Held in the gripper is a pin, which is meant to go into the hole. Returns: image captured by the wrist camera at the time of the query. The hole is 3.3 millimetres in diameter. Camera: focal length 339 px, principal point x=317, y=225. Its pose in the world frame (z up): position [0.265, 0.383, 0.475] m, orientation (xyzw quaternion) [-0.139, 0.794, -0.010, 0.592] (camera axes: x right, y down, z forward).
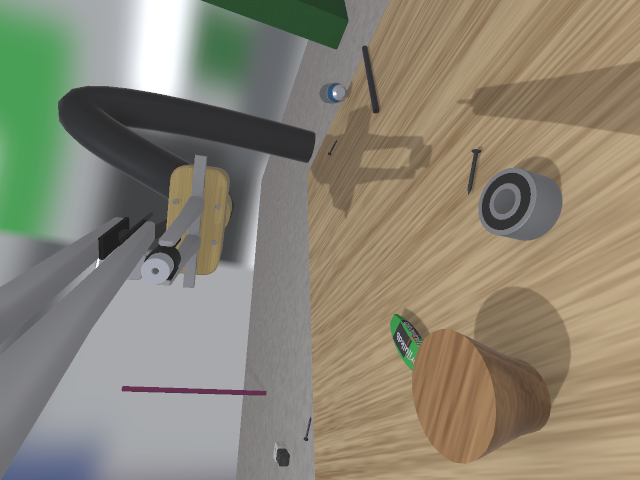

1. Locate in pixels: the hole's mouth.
x=155, y=271
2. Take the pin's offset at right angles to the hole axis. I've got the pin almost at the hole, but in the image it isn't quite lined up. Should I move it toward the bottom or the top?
bottom
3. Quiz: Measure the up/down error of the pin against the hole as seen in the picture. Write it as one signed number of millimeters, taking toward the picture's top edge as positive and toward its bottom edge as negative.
+34 mm
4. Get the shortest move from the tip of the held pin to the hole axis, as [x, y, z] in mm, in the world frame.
[-0.2, 34.1, -2.6]
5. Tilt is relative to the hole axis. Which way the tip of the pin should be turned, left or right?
It should be turned to the left.
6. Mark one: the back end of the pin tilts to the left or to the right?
left
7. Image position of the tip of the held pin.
x=153, y=212
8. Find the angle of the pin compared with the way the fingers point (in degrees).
0.0
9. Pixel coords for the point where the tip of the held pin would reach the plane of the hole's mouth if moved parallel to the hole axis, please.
x=160, y=207
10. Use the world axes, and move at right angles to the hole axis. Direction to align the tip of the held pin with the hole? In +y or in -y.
+y
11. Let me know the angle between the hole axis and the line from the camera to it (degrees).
22.8
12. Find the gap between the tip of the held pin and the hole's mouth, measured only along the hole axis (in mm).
15
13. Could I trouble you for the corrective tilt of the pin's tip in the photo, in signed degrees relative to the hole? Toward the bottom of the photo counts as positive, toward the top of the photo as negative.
+9.8°
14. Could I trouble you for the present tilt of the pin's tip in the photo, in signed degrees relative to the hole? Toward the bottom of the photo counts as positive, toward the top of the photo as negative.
-9.8°
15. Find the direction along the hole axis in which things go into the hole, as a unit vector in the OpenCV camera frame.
[-0.20, -0.20, 0.96]
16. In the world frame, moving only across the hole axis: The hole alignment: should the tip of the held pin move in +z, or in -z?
-z
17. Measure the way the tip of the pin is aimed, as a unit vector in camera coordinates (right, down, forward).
[-0.08, -0.36, 0.93]
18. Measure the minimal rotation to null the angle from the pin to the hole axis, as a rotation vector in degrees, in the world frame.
[1, -4, 11]
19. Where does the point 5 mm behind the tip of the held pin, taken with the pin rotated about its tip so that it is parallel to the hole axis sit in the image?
x=150, y=214
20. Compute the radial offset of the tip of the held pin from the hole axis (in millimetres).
34
